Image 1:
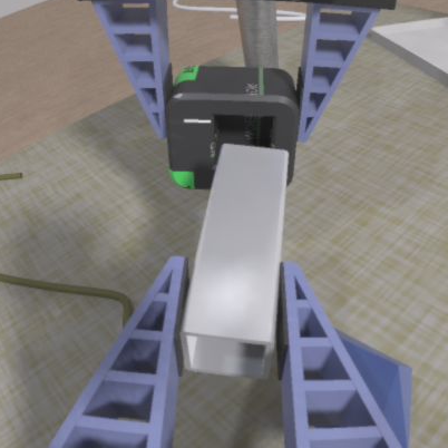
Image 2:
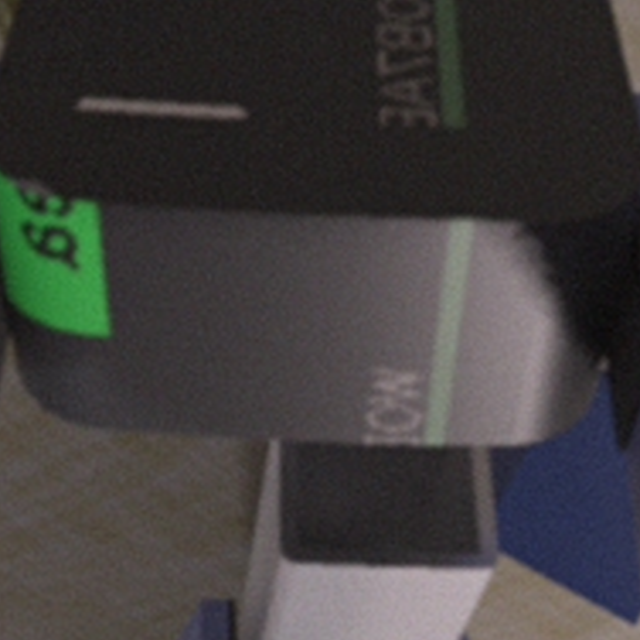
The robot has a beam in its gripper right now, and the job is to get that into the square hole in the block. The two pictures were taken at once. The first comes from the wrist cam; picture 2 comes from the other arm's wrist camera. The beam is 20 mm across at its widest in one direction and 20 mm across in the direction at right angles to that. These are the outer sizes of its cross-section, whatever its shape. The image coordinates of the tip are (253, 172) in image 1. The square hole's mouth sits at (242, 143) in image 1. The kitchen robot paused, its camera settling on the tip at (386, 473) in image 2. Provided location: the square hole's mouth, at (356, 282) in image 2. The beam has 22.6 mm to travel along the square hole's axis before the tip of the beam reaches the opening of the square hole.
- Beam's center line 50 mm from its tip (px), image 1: (232, 312)
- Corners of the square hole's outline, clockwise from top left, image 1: (213, 117), (273, 118), (270, 168), (214, 166)
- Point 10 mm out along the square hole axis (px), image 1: (242, 159)
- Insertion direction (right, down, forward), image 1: [-0.05, -0.59, 0.81]
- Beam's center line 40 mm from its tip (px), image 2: (336, 632)
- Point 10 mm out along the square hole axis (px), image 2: (351, 358)
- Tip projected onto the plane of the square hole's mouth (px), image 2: (400, 316)
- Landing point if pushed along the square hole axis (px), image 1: (253, 134)

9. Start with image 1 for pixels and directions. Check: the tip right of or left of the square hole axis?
Right

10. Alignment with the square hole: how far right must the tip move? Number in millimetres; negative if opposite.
-4

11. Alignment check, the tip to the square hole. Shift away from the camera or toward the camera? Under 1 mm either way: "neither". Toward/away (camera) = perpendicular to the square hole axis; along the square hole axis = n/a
Away

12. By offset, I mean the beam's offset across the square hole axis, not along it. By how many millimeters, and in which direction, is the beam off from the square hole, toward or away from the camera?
4 mm toward the camera

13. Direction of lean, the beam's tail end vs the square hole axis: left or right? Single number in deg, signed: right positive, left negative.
-5

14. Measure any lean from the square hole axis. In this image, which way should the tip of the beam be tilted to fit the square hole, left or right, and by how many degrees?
Left, 5 degrees

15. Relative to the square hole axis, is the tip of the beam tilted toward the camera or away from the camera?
Toward

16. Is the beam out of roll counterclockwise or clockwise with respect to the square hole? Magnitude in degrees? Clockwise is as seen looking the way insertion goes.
Clockwise, 2 degrees

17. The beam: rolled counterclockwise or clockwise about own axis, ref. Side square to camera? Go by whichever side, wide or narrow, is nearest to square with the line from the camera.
Counterclockwise

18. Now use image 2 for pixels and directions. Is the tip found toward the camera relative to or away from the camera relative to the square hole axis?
Toward
